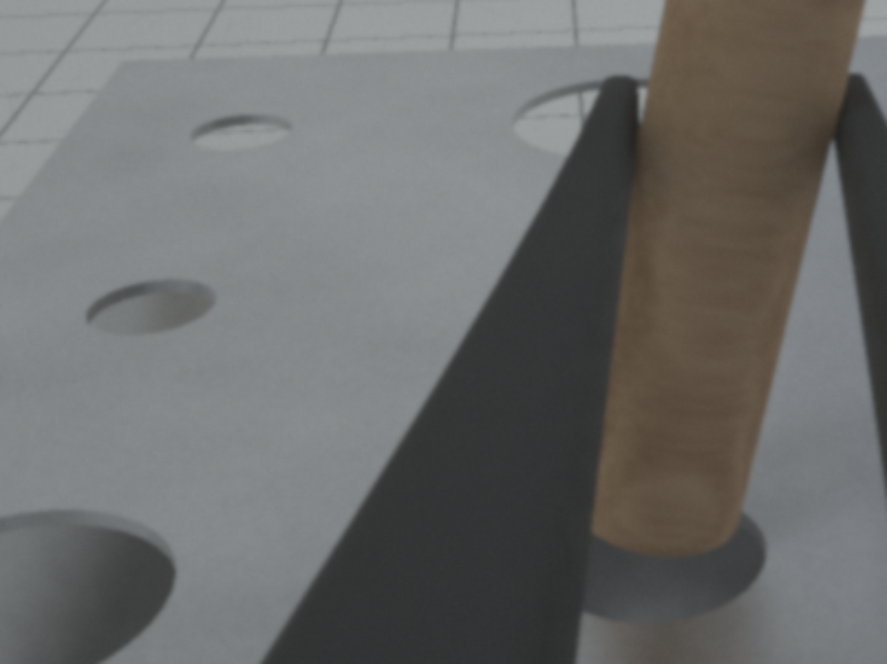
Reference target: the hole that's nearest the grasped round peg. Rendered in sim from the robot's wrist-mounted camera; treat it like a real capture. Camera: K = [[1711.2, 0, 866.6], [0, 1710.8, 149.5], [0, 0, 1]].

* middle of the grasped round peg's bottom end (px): (654, 502)
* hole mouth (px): (655, 553)
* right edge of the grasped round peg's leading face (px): (739, 511)
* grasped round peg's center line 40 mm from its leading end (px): (743, 99)
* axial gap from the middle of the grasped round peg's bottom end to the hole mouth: 3.1 mm
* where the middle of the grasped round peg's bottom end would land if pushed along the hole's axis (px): (655, 531)

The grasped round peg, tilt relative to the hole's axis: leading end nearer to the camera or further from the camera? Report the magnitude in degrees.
further, 2 degrees

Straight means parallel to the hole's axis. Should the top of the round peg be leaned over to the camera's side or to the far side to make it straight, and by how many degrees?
To the far side, 2 degrees.

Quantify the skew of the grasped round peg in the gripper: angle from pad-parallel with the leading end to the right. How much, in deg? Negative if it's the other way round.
-12

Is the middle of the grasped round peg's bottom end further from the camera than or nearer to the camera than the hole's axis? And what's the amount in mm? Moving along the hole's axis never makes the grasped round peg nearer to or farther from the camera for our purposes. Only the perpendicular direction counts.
further, 3.4 mm

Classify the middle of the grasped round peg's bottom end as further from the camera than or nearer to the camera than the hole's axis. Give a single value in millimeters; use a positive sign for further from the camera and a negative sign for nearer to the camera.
3.4

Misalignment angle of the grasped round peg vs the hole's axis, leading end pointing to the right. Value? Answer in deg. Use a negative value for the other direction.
-12

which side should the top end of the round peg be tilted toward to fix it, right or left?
left
